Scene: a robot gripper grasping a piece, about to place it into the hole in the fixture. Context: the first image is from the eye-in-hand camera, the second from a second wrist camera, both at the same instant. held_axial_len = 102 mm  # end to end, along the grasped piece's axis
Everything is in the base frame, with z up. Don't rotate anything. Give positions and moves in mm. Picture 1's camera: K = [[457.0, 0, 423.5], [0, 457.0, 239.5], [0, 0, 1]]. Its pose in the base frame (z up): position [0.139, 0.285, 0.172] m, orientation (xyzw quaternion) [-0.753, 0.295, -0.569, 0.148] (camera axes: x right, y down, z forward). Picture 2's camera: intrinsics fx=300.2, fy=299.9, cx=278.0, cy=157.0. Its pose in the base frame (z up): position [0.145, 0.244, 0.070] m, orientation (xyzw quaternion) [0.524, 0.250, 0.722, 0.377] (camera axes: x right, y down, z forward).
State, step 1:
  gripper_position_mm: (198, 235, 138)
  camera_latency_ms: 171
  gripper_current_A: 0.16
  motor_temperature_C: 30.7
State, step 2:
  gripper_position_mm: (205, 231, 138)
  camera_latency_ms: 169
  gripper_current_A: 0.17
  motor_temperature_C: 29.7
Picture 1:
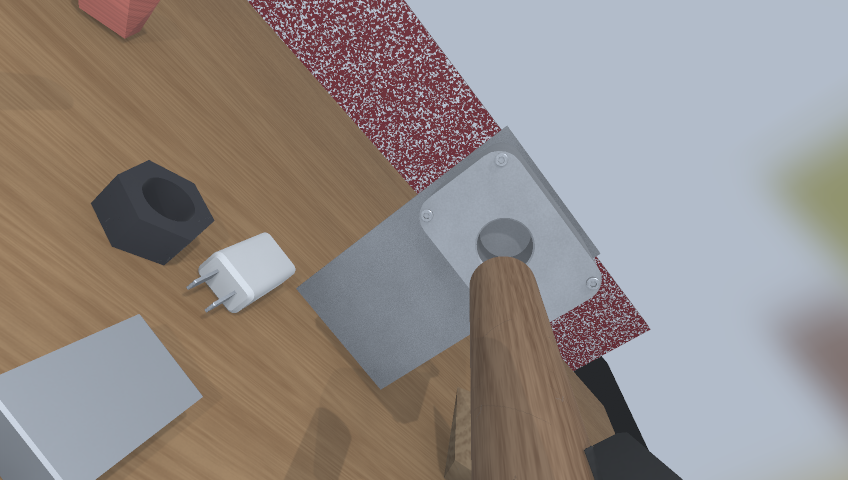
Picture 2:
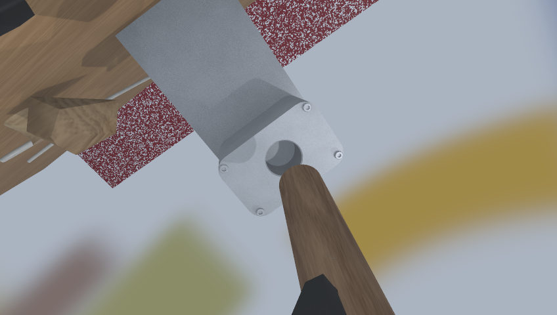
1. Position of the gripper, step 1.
(198, 235, 138)
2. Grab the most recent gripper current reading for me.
0.17 A
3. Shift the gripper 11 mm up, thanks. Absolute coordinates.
(205, 231, 149)
